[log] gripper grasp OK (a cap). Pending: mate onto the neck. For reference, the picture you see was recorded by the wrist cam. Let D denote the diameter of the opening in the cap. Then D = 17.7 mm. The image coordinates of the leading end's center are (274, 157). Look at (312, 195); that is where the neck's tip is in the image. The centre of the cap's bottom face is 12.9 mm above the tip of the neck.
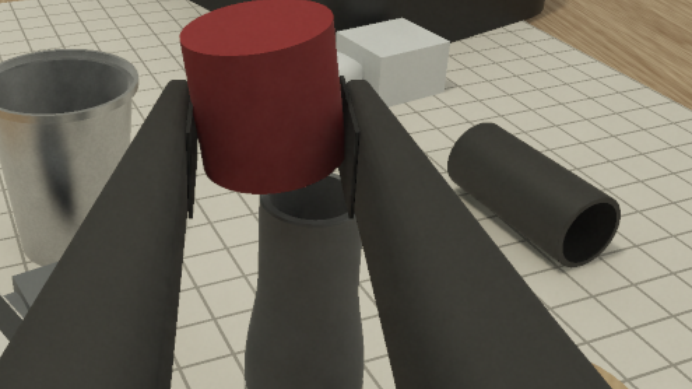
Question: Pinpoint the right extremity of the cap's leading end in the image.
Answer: (346, 150)
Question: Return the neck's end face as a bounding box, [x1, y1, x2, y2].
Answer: [259, 168, 365, 225]
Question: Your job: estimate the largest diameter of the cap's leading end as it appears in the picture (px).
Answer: 144
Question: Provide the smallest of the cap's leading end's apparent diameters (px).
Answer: 69
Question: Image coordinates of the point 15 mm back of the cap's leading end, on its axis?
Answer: (260, 60)
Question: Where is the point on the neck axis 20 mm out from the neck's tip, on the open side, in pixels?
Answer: (318, 81)
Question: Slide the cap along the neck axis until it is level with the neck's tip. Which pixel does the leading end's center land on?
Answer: (272, 232)
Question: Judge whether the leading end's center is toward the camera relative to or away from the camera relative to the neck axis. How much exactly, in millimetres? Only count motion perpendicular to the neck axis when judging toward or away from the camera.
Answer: 10.8 mm toward
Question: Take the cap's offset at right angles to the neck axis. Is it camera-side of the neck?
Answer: Yes.
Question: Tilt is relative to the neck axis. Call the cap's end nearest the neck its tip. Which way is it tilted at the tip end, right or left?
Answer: right
